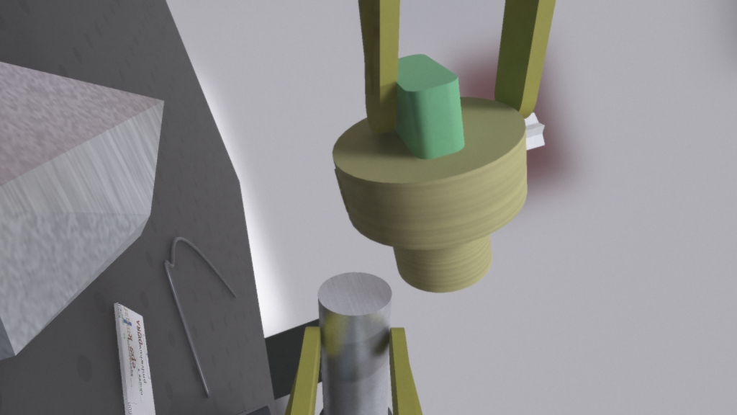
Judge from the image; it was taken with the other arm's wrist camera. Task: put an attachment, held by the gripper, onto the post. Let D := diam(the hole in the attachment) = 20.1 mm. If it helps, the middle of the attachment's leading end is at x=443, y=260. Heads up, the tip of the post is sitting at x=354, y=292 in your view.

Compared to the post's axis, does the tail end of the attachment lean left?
Yes
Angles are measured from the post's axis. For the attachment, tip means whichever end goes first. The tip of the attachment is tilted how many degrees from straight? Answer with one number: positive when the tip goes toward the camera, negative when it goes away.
-9°
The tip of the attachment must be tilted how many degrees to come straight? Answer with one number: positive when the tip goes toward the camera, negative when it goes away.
+9°
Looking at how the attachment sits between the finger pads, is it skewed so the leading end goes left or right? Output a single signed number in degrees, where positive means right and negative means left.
+12
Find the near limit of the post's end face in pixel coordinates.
x=350, y=315
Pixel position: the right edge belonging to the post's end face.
x=391, y=294
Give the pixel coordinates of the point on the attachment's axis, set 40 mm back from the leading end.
x=422, y=113
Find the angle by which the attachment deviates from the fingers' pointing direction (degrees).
12°
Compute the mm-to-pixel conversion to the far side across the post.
2.2
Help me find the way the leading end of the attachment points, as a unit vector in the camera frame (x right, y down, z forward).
[0.20, 0.83, 0.53]
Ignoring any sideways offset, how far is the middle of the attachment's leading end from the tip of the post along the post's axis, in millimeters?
10.4 mm
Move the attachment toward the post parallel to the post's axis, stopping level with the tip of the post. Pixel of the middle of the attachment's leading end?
x=440, y=294
